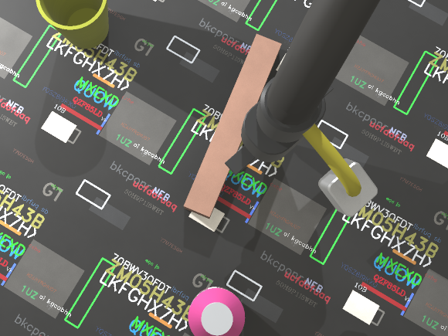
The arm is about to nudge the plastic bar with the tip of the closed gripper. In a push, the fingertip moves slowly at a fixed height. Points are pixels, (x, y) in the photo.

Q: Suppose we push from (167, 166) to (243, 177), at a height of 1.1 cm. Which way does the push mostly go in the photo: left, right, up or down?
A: right

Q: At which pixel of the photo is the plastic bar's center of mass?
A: (233, 126)

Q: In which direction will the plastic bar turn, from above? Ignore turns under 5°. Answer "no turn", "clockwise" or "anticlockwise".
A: anticlockwise
